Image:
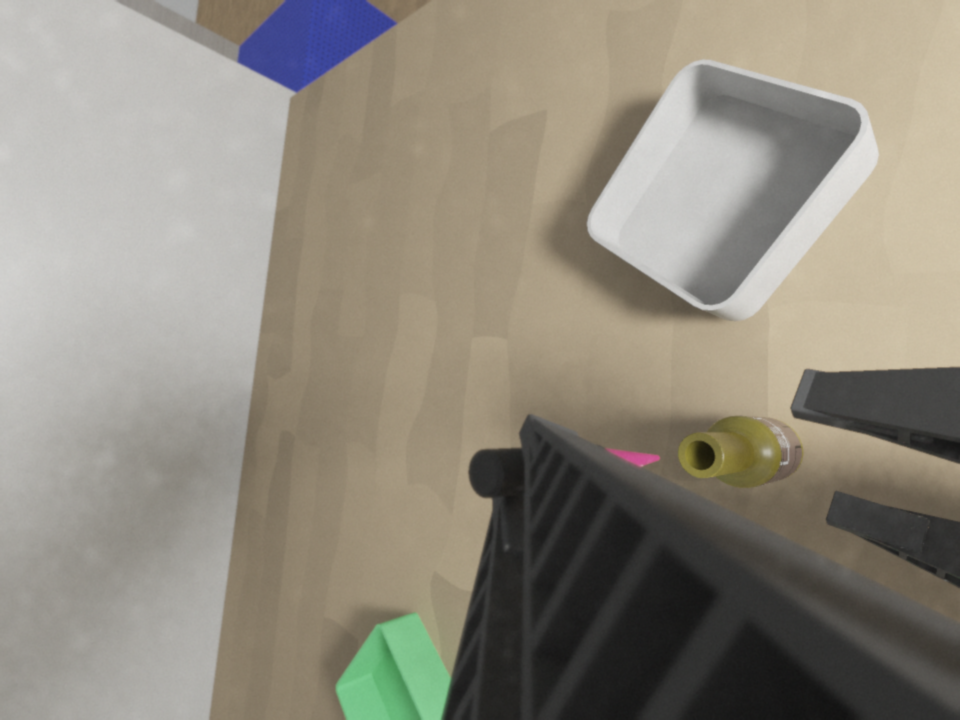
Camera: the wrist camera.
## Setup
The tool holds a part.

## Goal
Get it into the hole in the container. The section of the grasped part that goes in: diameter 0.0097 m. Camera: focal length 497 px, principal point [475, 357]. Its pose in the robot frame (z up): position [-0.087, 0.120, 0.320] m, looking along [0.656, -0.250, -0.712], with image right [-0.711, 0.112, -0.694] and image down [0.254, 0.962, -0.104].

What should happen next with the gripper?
It's lined up and straight, so slide it straight in.
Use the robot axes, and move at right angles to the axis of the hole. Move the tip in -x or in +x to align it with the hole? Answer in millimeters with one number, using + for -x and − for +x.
0.4
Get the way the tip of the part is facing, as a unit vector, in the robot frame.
[0.00, 0.00, -1.00]
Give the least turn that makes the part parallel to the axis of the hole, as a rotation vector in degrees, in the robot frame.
[0, 0, 0]
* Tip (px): [656, 457]
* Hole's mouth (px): [699, 455]
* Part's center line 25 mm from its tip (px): [623, 460]
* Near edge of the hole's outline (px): [715, 453]
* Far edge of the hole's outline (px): [685, 456]
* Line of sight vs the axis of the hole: 20°
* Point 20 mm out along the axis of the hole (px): [680, 457]
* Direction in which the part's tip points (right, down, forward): [0.69, 0.10, 0.71]
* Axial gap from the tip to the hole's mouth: 40.4 mm
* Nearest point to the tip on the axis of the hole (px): [658, 459]
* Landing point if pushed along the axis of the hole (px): [698, 454]
